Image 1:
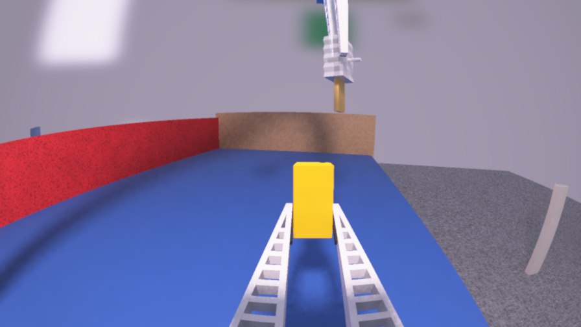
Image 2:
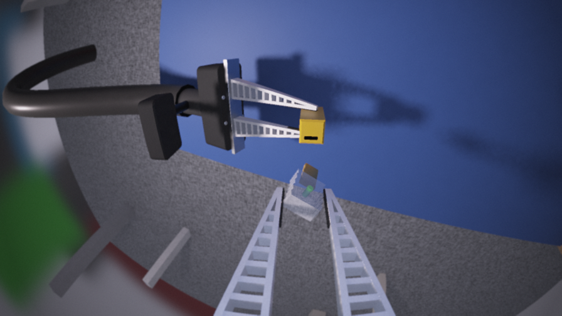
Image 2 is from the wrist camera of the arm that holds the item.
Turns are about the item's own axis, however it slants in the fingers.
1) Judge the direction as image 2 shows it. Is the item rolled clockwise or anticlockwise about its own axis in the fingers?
clockwise
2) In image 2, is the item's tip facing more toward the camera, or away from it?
away
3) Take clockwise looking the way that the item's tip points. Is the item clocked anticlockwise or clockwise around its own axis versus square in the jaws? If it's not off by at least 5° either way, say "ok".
clockwise
